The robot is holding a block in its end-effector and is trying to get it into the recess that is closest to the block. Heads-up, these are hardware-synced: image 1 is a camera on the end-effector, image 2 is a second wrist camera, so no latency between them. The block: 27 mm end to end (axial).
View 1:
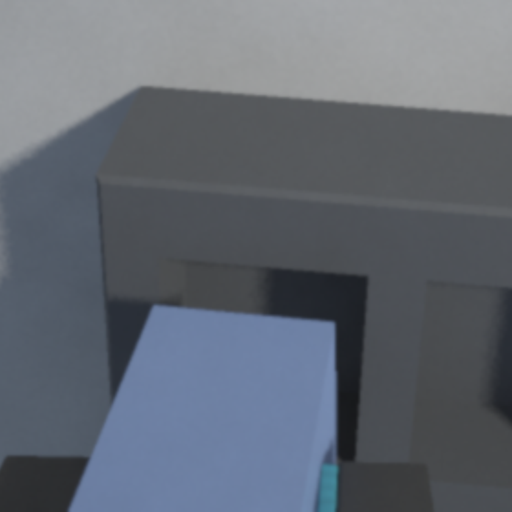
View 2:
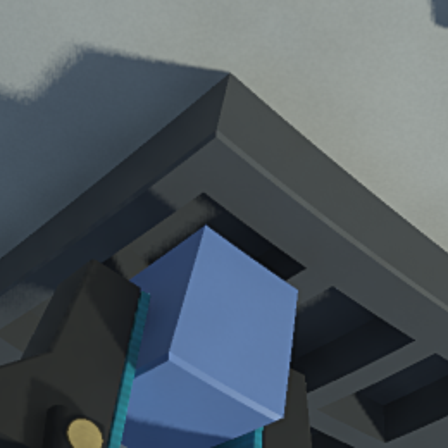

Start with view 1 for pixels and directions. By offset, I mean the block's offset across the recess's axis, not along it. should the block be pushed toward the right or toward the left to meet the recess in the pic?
toward the right

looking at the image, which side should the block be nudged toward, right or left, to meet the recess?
right

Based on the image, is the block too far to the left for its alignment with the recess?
Yes

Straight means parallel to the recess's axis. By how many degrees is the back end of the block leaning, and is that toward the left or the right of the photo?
3°, toward the left.

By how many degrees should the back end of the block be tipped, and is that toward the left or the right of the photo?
3°, toward the right.

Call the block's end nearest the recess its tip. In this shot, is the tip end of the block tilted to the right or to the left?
It's tilted to the right.

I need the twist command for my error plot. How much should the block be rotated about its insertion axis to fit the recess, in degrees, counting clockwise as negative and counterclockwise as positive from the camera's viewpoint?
-2°

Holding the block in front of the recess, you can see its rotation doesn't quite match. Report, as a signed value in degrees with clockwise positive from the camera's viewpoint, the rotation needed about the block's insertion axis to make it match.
+2 degrees

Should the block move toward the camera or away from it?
away
